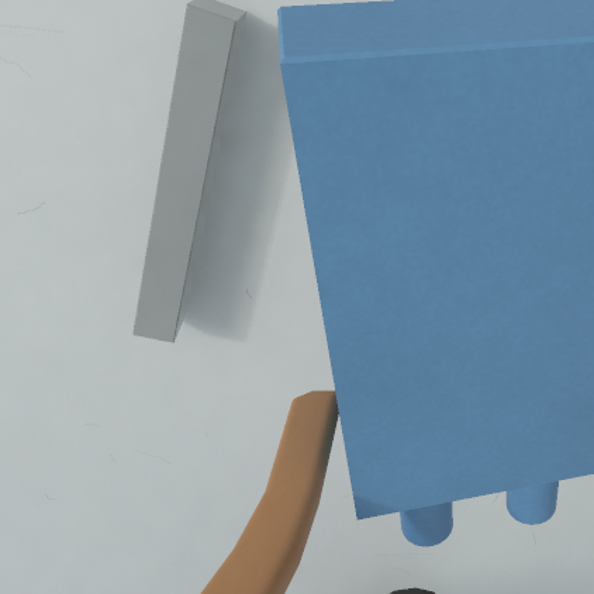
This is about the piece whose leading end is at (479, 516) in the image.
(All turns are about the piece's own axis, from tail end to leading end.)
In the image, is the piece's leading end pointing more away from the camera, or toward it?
Away

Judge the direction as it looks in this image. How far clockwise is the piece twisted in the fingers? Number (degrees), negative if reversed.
-13.6

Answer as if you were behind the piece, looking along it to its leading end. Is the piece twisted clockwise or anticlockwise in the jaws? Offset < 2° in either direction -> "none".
Anticlockwise

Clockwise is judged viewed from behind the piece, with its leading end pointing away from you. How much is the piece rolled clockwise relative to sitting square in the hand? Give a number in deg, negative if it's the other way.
-13.6
